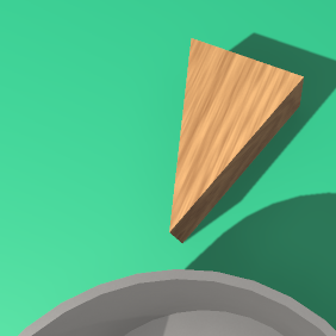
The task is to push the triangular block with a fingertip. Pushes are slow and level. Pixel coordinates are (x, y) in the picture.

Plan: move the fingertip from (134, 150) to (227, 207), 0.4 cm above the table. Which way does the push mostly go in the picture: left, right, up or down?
right

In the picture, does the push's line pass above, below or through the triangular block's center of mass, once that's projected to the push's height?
Below it

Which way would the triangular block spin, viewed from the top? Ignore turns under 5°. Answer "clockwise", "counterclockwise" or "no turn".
counterclockwise
